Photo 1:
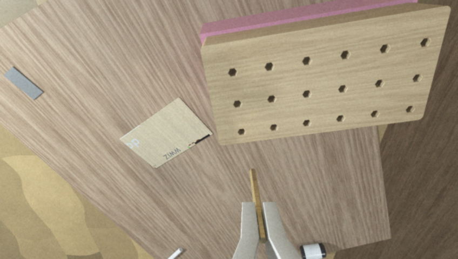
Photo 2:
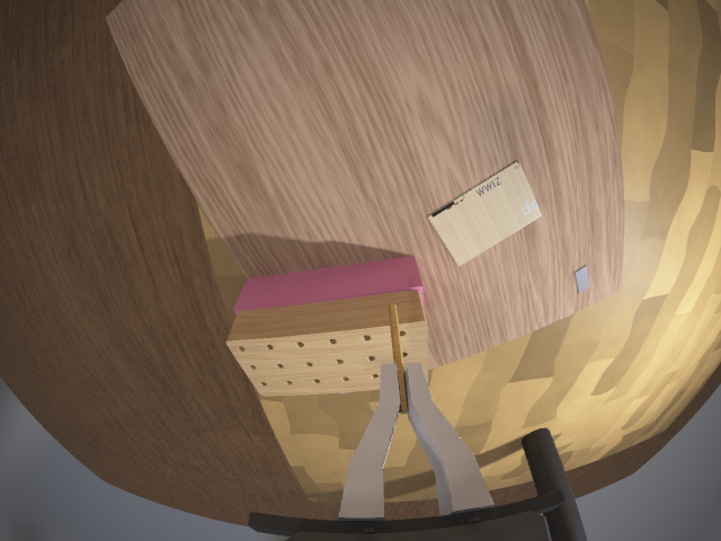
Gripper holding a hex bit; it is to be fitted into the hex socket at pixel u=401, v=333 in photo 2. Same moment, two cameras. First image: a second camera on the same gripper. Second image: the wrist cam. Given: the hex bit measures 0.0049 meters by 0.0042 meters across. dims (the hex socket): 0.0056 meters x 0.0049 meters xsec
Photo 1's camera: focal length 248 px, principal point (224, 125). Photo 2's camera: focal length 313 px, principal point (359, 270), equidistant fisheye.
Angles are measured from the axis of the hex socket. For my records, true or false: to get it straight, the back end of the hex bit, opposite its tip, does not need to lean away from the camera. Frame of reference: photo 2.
True
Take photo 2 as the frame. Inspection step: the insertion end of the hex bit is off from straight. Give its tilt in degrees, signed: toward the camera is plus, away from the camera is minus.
7°
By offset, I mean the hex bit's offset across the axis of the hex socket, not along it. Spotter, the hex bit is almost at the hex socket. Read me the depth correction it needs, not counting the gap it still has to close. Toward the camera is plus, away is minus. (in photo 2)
-31.4 mm
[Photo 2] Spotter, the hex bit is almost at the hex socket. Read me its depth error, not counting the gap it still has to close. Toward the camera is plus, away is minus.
+31.4 mm
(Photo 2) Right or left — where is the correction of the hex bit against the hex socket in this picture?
Right
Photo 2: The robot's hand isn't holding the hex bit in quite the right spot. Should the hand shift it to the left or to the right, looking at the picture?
It should shift it to the right.
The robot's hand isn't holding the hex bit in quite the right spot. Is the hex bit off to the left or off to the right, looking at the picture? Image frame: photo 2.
It's off to the left.
